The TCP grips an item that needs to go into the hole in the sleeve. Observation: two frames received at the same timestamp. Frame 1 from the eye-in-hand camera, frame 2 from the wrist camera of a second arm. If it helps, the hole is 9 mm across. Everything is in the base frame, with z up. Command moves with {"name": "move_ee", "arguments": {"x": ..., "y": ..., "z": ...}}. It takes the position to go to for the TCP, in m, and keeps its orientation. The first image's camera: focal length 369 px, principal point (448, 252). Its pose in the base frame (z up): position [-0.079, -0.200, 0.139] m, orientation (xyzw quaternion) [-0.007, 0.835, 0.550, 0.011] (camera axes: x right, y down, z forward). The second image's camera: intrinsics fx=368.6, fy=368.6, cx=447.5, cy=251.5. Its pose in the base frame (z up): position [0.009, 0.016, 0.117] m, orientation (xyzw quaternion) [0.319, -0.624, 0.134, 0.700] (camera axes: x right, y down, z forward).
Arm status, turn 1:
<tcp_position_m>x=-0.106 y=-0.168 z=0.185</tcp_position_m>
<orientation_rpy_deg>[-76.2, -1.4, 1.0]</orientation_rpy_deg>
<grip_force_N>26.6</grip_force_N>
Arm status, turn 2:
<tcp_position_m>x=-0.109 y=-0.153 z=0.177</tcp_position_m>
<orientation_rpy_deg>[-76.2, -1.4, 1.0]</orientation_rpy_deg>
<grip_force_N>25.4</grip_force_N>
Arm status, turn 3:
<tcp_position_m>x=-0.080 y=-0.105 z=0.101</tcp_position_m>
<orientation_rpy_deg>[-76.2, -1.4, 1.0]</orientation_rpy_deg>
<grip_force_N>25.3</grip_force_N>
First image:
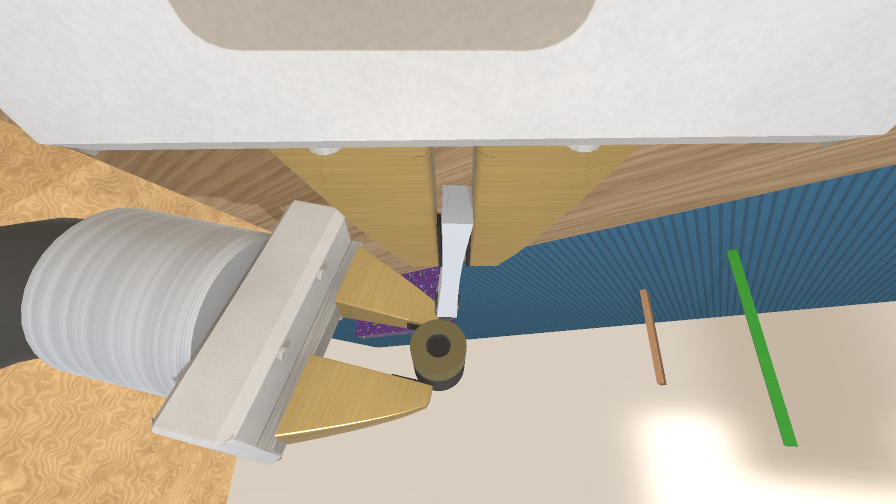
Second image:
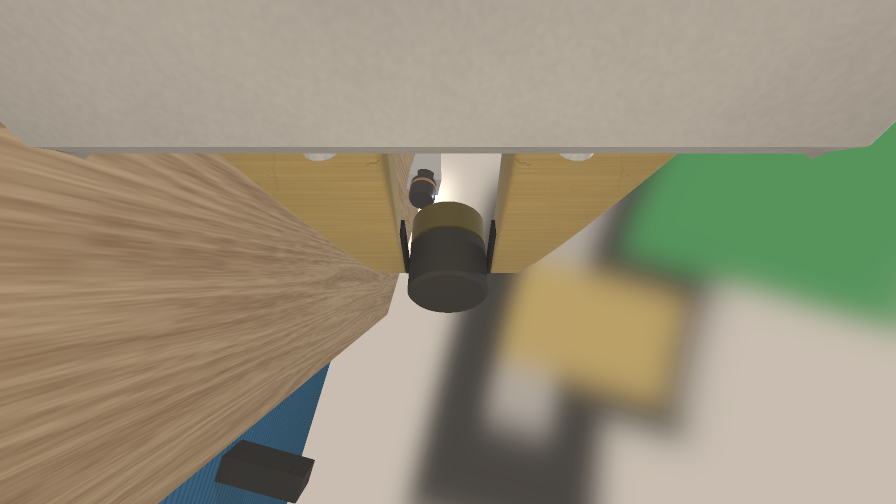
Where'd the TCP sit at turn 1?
x=-0.106 y=-0.168 z=0.185
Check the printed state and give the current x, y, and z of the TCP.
x=-0.080 y=-0.105 z=0.101
